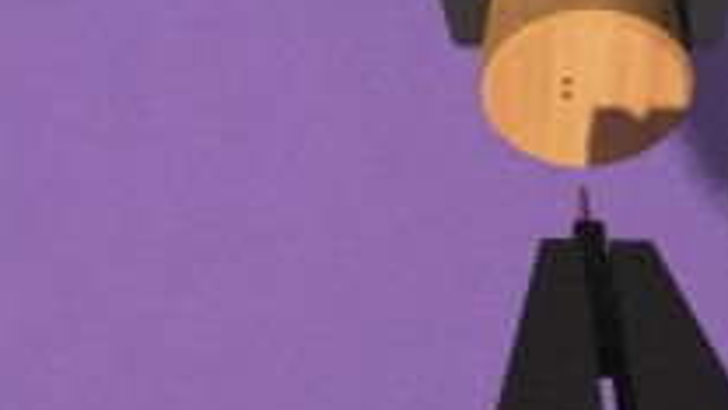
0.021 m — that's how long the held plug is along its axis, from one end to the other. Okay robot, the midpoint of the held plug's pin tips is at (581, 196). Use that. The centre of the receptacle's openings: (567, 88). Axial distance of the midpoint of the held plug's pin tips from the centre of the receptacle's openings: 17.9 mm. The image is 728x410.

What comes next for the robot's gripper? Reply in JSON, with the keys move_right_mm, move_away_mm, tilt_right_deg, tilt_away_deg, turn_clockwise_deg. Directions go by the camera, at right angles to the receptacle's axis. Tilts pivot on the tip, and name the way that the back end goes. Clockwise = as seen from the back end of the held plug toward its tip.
{"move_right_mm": 0.0, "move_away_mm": 0.0, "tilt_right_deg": 0, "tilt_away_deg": 0, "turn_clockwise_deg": 0}

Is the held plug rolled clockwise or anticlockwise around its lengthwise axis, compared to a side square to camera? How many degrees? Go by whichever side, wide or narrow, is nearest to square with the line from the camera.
Unclear from this view: somewhere between 31° clockwise and 13° anticlockwise. I'd look again from closer, or from another side.

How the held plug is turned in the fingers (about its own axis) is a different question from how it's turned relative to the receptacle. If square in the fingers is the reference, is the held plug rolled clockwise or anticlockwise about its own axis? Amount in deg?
Can't tell exactly from this view: somewhere between 15° clockwise and 28° anticlockwise. I'd look again from closer, or from another side.
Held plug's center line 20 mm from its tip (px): (601, 349)
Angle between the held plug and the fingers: 0°
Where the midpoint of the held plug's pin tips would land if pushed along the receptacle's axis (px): (567, 89)
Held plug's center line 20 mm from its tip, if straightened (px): (601, 349)
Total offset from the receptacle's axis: 0 mm
